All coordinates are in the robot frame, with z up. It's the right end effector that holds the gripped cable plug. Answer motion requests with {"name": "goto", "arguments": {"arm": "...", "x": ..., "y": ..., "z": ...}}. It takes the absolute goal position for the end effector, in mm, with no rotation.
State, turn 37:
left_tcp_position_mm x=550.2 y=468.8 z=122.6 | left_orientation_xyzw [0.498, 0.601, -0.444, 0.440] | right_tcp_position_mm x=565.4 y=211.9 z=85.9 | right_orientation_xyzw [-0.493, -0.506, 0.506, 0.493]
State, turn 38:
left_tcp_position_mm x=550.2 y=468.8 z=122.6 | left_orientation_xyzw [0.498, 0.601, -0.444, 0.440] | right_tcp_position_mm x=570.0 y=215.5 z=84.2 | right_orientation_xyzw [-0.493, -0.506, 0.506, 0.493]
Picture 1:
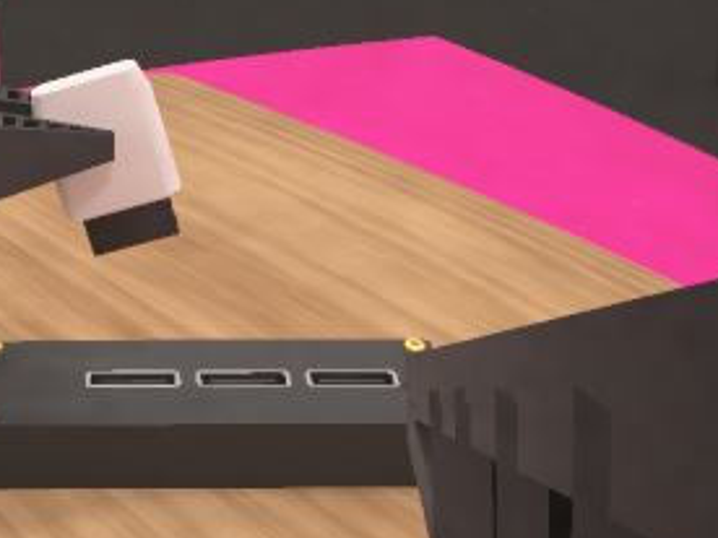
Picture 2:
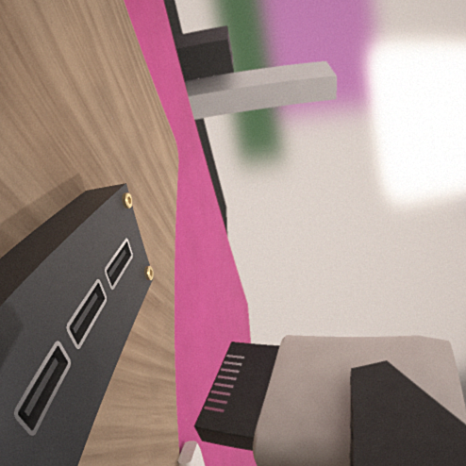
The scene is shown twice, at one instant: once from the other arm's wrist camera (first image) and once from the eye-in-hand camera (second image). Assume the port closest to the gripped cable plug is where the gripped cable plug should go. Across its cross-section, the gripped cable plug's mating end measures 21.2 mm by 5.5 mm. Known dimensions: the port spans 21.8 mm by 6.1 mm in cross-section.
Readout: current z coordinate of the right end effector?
84.2 mm
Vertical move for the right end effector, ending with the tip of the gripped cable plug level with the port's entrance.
{"name": "goto", "arguments": {"arm": "right", "x": 570.0, "y": 215.5, "z": 45.5}}
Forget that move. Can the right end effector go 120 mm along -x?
{"name": "goto", "arguments": {"arm": "right", "x": 450.0, "y": 215.5, "z": 84.2}}
